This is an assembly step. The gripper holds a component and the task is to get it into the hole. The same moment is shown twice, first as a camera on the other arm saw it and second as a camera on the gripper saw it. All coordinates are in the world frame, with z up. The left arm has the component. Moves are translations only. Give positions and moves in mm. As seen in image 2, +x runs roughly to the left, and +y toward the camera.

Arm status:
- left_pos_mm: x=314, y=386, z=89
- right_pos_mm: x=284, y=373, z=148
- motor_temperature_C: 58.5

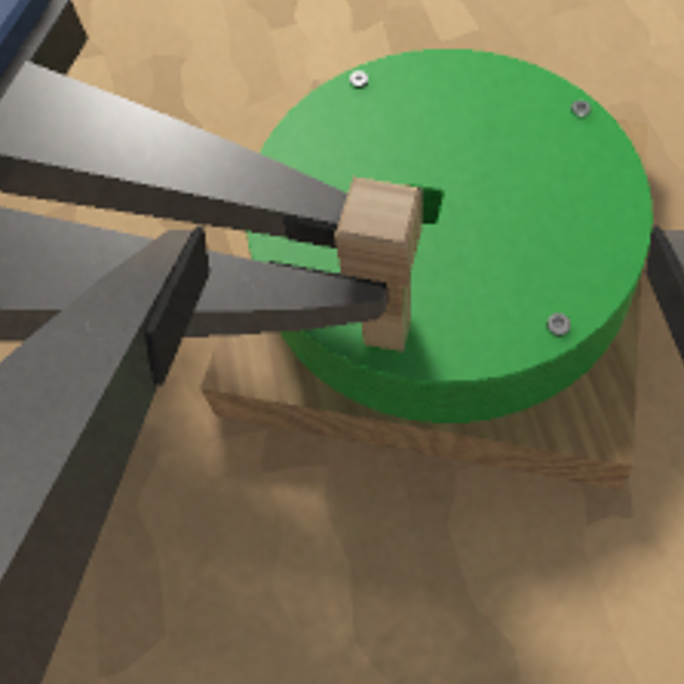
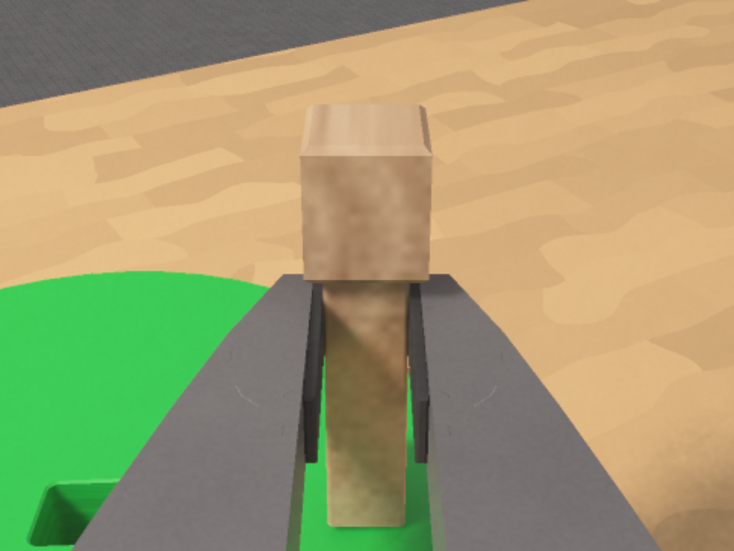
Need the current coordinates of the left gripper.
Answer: x=314, y=386, z=89
